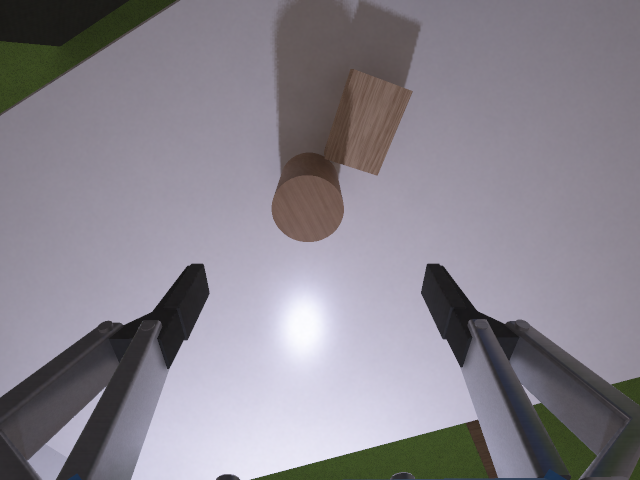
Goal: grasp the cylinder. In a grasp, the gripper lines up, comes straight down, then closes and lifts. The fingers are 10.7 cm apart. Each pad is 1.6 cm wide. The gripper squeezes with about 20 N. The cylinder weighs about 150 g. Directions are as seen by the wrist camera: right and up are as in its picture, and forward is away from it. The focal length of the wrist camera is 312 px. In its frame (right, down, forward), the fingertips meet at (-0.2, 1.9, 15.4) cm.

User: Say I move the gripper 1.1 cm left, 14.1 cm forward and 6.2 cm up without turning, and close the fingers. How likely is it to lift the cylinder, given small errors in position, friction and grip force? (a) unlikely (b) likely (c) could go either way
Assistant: b

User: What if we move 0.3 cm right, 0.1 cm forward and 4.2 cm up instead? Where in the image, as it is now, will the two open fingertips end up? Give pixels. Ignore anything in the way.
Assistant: (213, 193) and (428, 194)

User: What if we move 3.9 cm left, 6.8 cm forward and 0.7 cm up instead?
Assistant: (187, 257) and (337, 257)

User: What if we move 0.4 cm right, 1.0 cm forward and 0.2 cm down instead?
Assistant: (221, 280) and (424, 280)

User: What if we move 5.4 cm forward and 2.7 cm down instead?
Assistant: (236, 309) and (396, 308)
